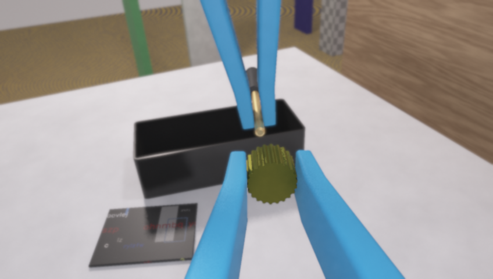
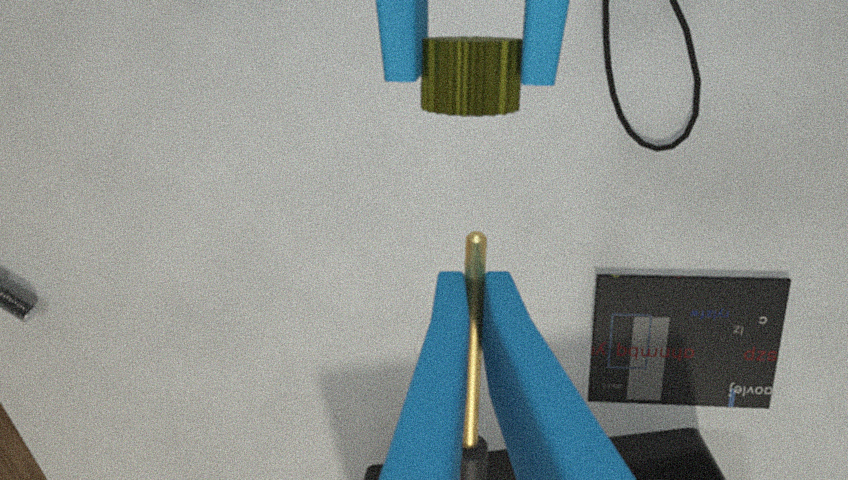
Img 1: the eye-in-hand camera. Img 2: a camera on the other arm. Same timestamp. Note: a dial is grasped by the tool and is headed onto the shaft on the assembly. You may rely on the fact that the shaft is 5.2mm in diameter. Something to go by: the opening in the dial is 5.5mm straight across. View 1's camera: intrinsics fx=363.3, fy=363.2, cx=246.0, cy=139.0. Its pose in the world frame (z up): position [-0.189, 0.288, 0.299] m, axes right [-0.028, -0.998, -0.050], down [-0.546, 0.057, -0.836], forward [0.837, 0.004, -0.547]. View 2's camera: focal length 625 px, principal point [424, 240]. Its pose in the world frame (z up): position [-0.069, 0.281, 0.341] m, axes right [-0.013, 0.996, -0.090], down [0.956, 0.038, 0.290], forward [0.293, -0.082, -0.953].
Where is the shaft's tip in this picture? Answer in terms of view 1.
[260, 132]
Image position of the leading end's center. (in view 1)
[269, 164]
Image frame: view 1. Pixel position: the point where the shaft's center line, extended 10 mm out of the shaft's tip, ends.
[261, 140]
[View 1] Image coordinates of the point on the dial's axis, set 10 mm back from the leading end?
[271, 177]
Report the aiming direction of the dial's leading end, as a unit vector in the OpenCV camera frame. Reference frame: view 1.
[-0.03, -0.49, 0.87]
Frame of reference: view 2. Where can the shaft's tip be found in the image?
[476, 233]
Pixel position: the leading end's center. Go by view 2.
[470, 108]
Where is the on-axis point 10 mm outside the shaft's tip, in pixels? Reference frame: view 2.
[477, 194]
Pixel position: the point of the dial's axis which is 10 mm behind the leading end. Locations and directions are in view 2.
[471, 62]
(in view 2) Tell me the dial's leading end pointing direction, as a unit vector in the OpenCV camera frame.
[0.00, 0.94, 0.35]
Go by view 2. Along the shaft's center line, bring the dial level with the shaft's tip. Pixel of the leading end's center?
[466, 228]
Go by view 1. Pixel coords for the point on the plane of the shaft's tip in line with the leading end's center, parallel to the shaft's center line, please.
[265, 137]
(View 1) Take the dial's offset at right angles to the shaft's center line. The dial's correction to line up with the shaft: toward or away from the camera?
Toward
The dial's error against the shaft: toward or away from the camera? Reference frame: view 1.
Away
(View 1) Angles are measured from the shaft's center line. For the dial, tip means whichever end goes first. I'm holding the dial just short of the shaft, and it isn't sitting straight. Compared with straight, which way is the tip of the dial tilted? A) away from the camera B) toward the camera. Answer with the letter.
B
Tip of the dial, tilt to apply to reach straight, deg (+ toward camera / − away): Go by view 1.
-4.2°
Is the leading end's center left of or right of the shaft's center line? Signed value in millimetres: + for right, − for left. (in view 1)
2
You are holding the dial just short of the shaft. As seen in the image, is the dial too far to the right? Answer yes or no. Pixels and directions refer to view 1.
Yes
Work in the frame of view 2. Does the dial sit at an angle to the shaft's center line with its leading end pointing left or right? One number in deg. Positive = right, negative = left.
0.2
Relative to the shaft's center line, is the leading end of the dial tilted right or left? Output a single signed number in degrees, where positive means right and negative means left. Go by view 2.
0.2
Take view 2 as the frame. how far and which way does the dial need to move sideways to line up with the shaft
2 mm right
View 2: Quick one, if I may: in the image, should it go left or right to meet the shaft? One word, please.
right
